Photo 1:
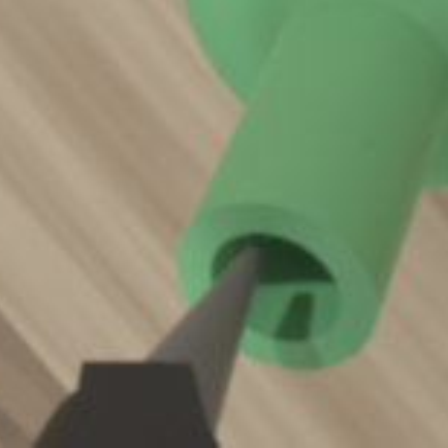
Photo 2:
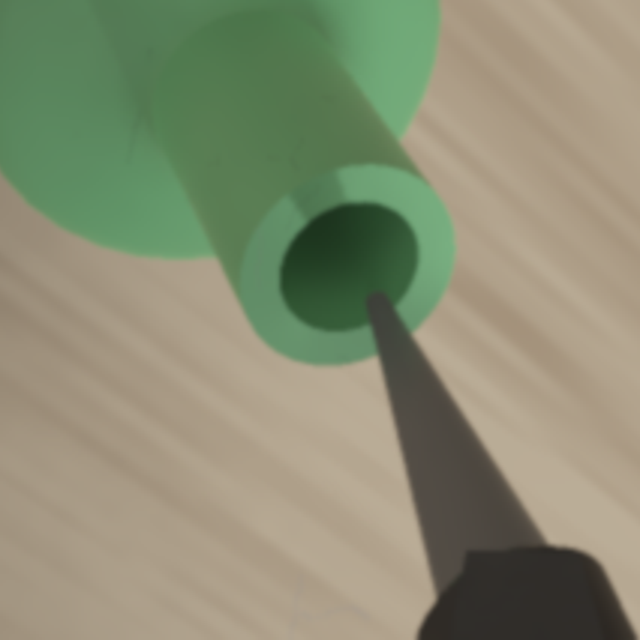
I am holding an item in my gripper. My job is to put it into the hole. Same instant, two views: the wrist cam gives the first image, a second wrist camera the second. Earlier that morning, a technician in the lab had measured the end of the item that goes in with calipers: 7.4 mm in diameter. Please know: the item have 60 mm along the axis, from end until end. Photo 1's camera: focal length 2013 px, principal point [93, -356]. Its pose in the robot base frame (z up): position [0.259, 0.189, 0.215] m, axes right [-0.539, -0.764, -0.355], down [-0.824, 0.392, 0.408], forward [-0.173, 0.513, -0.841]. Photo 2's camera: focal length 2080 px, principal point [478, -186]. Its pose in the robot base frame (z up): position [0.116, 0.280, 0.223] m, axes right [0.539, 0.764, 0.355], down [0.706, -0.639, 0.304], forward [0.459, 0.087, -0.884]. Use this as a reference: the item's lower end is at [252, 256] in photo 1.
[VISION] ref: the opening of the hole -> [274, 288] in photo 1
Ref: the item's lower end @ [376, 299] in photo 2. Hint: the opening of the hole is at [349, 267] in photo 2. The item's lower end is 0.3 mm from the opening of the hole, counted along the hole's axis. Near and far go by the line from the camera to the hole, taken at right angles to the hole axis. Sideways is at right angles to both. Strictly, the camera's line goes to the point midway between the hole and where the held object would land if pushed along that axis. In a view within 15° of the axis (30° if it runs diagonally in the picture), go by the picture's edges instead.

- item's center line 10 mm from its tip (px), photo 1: [210, 333]
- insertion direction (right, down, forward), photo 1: [0.35, -0.41, 0.84]
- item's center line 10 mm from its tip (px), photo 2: [425, 415]
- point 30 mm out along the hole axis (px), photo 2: [529, 563]
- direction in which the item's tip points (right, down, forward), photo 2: [-0.33, -0.51, 0.80]
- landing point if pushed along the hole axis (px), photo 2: [374, 297]
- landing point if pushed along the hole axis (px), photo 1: [253, 253]
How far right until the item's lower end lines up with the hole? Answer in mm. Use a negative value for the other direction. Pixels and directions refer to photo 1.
2.2
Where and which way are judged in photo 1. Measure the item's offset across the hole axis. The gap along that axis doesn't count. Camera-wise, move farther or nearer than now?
Farther
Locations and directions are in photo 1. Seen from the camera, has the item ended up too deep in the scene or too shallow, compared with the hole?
Too shallow
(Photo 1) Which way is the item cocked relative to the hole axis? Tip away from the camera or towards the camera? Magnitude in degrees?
12° away
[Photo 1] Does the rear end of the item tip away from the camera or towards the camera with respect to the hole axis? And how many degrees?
12° towards
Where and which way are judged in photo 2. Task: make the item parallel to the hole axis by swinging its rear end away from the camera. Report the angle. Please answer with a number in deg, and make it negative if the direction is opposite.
-11
